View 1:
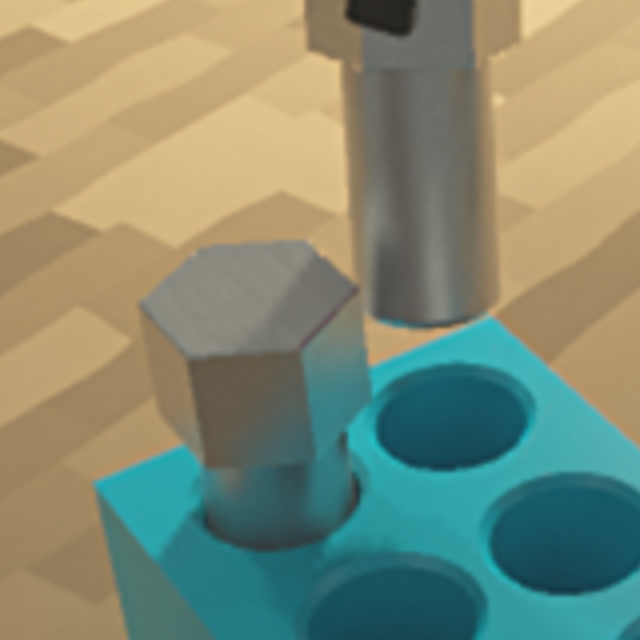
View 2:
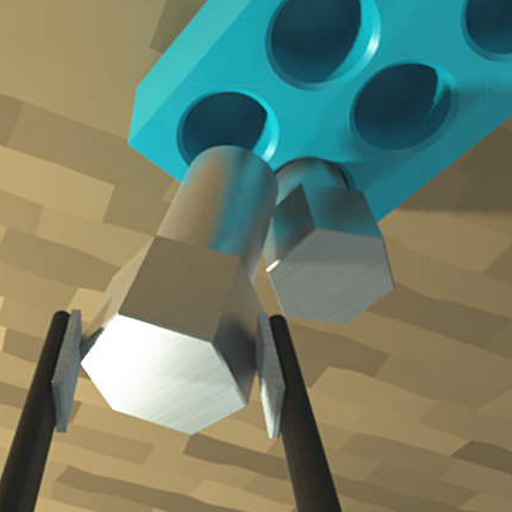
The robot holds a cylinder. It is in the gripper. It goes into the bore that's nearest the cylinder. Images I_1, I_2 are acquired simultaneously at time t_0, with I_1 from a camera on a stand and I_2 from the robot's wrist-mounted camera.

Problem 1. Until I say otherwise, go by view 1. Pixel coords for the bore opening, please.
(450, 415)
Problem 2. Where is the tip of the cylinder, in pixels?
(428, 307)
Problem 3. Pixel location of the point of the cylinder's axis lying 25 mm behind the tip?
(422, 188)
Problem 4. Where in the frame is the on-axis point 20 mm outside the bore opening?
(443, 339)
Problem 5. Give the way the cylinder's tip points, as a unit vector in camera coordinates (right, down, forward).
[0.01, 0.93, 0.36]
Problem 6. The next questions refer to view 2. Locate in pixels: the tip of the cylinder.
(233, 182)
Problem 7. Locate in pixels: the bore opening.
(227, 136)
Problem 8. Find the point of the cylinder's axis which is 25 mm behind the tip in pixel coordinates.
(215, 230)
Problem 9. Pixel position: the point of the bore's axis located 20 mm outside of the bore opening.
(230, 164)
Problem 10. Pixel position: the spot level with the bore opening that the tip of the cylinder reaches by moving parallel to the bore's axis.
(228, 142)
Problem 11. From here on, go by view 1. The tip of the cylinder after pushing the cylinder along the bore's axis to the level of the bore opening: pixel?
(439, 415)
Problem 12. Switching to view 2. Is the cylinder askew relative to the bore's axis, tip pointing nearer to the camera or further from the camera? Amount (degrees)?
nearer, 1°
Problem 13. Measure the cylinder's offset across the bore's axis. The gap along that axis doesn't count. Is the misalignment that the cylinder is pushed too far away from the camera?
Yes
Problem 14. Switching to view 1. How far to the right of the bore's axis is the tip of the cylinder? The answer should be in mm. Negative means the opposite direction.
-2.3
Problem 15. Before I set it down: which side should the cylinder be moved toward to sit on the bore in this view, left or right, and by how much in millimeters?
Right, 2.3 millimeters
